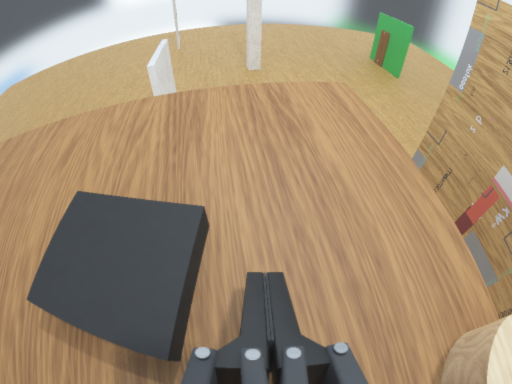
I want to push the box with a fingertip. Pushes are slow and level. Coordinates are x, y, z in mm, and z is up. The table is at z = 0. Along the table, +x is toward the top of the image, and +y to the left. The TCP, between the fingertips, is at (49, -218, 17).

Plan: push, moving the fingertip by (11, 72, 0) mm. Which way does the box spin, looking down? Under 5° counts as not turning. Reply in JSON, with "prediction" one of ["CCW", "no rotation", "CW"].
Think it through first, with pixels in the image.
The push goes from (264, 289) to (134, 262).
In the image, it goes mostly left.
The center of mass is at (113, 265). Projected to the push's height, it's at (108, 261).
The push's line passes through the center of mass.
Pushing left, through the center of mass, slides it with almost no turn.
Answer: {"prediction": "no rotation"}

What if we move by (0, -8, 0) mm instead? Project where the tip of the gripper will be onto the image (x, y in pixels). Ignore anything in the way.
(279, 289)

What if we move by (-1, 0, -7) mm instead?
(263, 295)

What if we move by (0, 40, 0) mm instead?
(185, 286)
